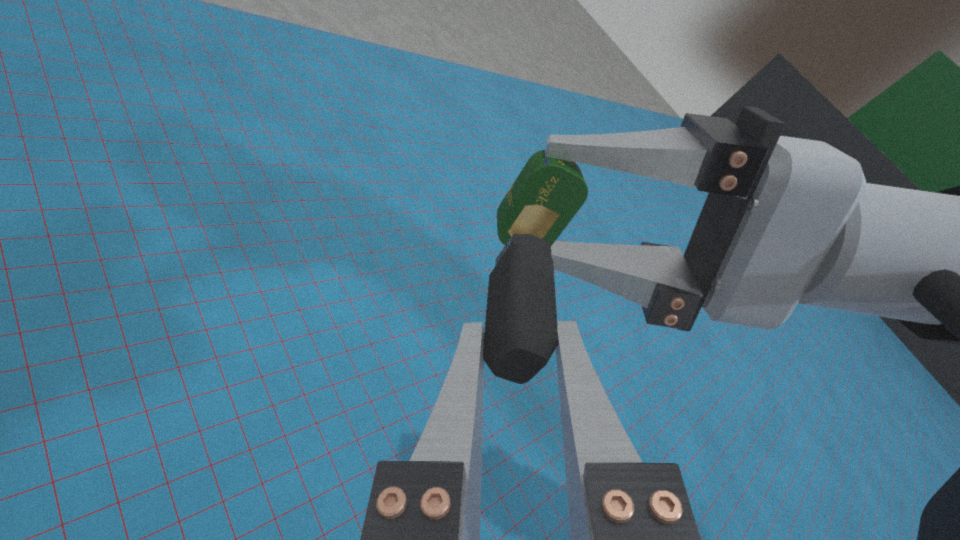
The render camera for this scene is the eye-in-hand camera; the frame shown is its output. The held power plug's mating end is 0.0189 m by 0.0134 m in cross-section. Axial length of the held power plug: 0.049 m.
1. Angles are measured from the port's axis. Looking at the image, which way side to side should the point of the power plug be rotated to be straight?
Left
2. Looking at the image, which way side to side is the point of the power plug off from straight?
Right
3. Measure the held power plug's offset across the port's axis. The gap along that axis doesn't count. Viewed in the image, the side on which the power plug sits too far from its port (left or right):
Left
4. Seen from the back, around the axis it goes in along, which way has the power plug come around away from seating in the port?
Counterclockwise
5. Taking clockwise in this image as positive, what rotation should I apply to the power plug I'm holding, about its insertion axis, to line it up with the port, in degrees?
+3°
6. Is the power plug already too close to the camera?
Yes
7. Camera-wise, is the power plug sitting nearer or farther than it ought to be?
nearer
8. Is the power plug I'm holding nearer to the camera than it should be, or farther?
It's nearer than it should be.
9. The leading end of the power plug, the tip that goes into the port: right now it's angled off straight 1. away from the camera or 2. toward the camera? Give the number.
2
